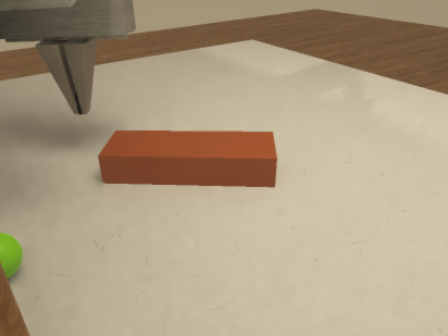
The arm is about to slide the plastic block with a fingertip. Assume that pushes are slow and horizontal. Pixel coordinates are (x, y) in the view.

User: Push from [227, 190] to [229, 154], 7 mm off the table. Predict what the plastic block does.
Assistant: It slides, and turns counterclockwise by about 35° (seen from above).
